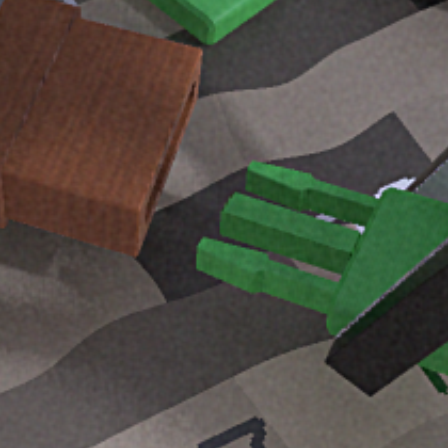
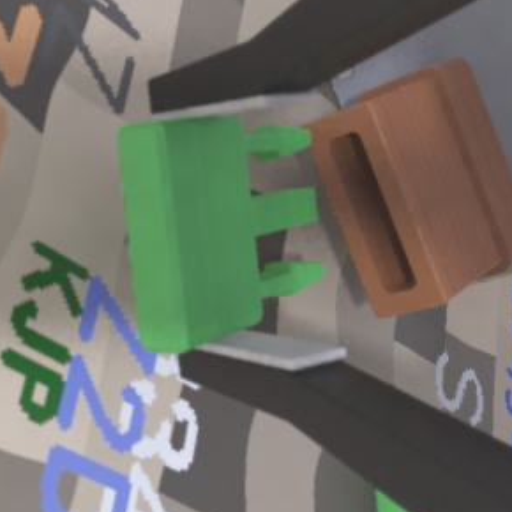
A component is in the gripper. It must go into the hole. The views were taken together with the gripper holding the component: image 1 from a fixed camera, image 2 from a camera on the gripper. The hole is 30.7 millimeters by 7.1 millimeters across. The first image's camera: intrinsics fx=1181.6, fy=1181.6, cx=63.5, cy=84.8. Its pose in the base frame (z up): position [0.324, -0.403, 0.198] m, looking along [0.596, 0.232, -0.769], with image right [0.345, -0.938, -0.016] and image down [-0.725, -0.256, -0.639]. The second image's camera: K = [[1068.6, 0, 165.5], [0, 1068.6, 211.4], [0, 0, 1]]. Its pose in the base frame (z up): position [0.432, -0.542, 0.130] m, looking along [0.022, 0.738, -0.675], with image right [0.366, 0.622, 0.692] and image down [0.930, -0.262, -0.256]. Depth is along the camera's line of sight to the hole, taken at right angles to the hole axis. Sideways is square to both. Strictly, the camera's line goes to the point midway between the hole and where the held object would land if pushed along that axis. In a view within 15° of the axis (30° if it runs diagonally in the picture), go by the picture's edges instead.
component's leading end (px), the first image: [225, 212]
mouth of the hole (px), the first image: [170, 150]
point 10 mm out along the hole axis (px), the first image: [224, 165]
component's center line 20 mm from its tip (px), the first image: [333, 247]
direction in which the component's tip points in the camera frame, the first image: [-0.88, -0.26, 0.40]
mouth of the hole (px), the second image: [372, 213]
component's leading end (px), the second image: [303, 204]
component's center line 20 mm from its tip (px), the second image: [245, 217]
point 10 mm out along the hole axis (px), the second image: [344, 228]
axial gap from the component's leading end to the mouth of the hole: 12.5 mm
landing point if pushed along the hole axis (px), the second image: [338, 187]
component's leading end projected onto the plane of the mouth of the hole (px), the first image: [159, 193]
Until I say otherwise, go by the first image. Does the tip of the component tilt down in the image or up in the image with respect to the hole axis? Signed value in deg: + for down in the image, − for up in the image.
-2
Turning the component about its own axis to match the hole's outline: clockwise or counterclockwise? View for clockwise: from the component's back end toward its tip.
counterclockwise
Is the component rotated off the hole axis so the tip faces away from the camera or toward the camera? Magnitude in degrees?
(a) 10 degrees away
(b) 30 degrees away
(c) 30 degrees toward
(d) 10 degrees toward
a
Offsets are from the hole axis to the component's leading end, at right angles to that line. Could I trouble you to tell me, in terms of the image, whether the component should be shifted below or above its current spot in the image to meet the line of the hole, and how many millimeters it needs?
Above, 8.1 mm
